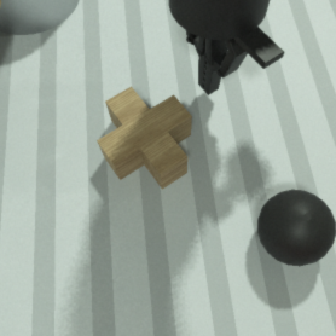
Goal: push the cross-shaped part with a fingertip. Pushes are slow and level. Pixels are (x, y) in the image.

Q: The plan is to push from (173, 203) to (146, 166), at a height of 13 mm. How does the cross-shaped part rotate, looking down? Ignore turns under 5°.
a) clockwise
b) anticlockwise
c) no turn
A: a
